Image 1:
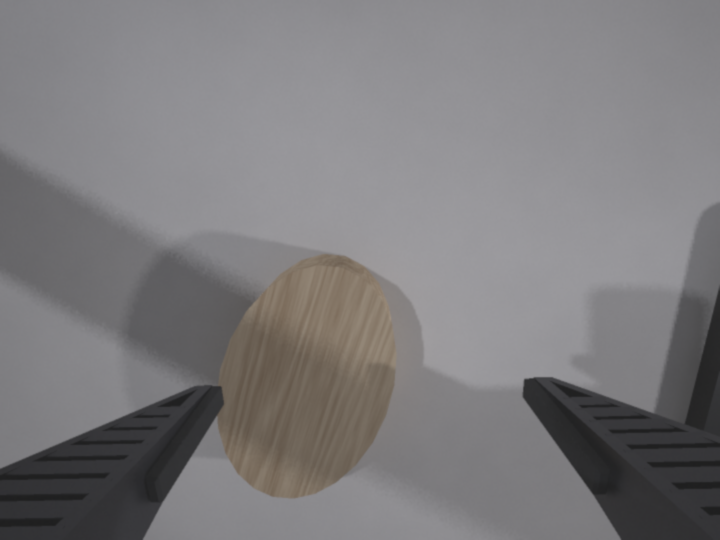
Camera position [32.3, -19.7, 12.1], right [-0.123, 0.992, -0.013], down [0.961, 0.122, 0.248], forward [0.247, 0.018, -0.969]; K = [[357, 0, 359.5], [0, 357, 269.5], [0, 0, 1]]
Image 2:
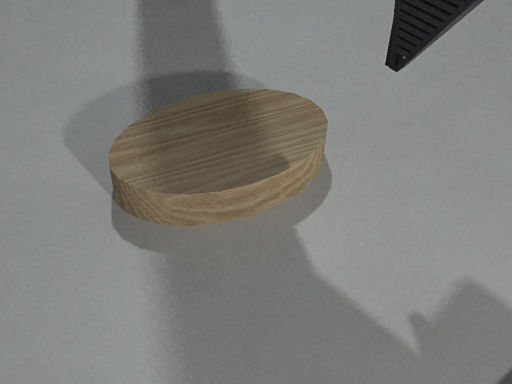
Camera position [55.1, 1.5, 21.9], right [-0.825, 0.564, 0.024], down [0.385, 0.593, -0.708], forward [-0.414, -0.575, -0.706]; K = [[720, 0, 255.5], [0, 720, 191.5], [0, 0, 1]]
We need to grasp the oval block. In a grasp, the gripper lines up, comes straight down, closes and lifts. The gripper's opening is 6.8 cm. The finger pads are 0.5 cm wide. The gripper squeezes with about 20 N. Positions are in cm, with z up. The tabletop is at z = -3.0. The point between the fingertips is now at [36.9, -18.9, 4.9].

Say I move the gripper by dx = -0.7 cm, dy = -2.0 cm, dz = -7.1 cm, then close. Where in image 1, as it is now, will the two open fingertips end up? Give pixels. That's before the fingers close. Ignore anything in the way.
[242, 275] and [405, 270]

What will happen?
It slips out as the fingers close.

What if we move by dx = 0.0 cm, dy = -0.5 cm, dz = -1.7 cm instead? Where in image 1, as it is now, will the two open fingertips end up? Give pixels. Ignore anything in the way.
[229, 355] and [477, 349]

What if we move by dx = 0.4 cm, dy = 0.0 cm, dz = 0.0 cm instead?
[223, 407] and [518, 400]

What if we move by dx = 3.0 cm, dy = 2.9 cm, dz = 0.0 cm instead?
[333, 510] and [607, 506]

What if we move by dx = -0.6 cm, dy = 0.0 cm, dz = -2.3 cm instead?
[254, 331] and [492, 324]

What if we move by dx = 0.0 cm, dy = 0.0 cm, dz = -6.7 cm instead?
[285, 299] and [452, 294]

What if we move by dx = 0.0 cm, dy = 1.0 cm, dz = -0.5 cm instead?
[271, 387] and [553, 380]

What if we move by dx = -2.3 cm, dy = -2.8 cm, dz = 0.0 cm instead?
[97, 286] and [417, 276]
